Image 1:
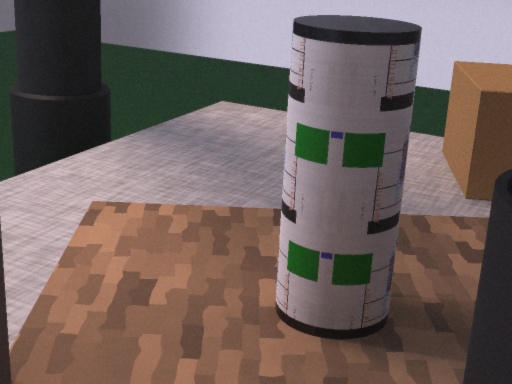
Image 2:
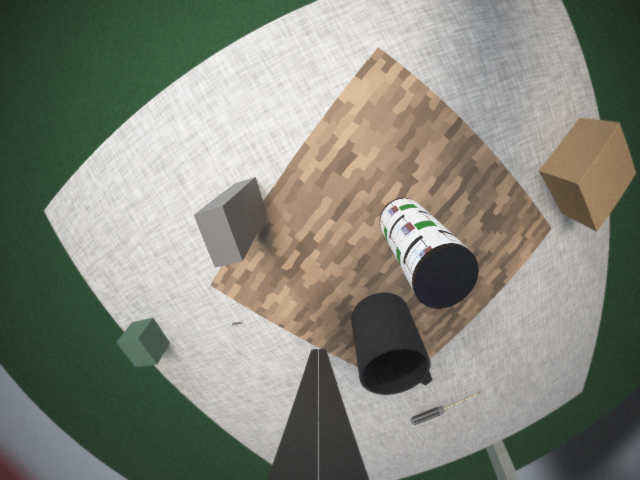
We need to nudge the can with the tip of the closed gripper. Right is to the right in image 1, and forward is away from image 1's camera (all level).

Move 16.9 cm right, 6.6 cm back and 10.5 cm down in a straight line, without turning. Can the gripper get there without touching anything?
Yes
